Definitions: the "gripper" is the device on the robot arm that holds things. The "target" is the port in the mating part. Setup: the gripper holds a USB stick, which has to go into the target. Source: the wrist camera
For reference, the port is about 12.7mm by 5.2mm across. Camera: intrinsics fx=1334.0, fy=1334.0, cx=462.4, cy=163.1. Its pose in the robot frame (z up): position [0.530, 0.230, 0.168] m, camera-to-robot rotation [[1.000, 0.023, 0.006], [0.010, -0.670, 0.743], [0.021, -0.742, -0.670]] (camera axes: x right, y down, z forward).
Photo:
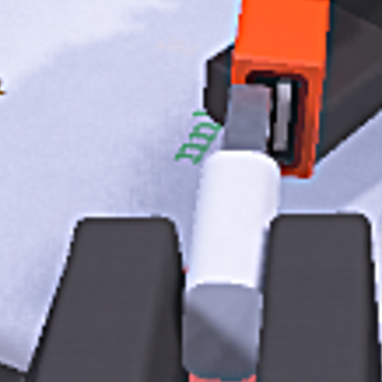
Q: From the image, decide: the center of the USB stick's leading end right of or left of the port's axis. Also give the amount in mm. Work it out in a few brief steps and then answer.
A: Leading end at (249, 125), port at (274, 121)
Gap along the axis ≈ 1.5 mm
Pushed straight in, it lands at (250, 116)
Its miss has a component of 24.1 px left
Scale that way ≈ 8.97 px/mm
Offset = 24.1 / 8.97 = 2.7 mm
Answer: left, 2.7 mm
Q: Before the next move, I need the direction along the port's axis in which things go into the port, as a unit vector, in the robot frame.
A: [-0.05, 1.00, 0.00]
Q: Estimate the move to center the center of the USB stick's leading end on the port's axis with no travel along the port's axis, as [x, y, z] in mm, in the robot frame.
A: [2.6, 0.1, -0.7]
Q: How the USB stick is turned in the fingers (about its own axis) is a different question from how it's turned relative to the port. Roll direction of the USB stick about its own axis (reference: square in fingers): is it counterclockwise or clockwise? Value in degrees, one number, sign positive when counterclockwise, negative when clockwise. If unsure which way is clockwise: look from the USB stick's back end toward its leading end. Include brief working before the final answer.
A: Across its leading end, its midline runs from (228, 123) to (269, 127)
Square in the fingers, that would run from (228, 126) to (269, 125)
So it's rolled about 8° clockwise
Answer: -8
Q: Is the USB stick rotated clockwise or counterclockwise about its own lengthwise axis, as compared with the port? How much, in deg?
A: 0°
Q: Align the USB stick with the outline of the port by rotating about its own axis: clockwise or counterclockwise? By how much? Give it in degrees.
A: 0°
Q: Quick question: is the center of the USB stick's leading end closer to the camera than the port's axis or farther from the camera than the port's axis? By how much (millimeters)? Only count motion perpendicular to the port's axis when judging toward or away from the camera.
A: closer, 0.2 mm
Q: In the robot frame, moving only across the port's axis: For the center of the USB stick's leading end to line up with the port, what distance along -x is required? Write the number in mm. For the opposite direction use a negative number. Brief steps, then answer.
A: Move right ≈ 2.7 mm, along [0.99, 0.05, -0.16]
Move farther from the camera ≈ 0.2 mm, along [-0.16, -0.01, -0.99]
x: 2.7 × 0.99 + 0.2 × -0.16 = 2.6 mm
Answer: -2.6
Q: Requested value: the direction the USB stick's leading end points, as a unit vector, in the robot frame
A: [-0.05, 1.00, 0.00]
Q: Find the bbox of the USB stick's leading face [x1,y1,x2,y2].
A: [226, 82, 272, 166]
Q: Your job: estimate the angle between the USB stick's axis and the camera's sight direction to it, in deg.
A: 41°
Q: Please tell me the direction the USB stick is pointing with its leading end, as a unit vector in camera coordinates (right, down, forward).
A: [-0.04, -0.67, 0.74]
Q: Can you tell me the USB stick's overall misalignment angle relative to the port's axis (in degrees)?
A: 0°
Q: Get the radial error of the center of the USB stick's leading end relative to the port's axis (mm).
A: 2.7 mm
